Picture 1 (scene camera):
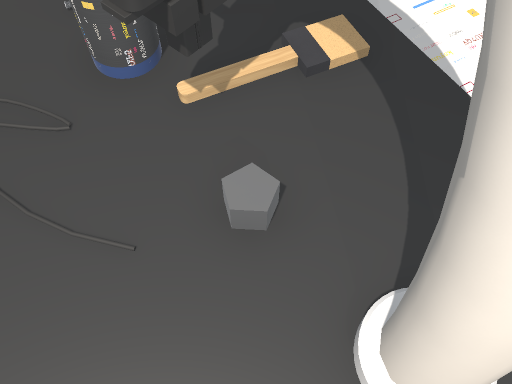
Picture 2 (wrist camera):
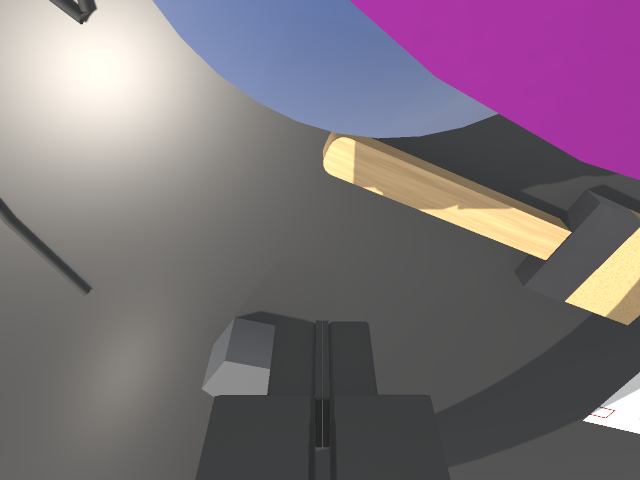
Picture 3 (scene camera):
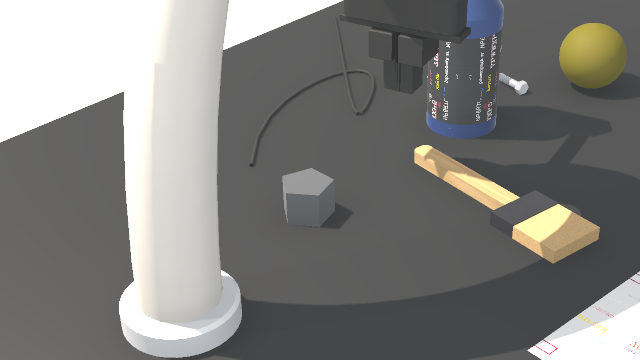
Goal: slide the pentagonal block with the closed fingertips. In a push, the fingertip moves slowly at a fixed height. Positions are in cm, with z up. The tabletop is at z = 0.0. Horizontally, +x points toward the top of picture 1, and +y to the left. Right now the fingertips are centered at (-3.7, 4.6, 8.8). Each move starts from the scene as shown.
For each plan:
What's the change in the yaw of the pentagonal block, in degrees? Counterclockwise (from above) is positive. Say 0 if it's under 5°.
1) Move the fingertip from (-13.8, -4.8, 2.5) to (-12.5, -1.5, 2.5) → 22
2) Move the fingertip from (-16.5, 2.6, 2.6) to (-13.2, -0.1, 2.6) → 0
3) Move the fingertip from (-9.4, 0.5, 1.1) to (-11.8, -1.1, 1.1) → -35
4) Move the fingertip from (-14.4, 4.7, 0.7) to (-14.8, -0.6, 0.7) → 38
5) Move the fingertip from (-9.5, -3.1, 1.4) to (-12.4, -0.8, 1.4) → 0
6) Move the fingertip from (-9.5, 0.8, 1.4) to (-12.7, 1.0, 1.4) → 24
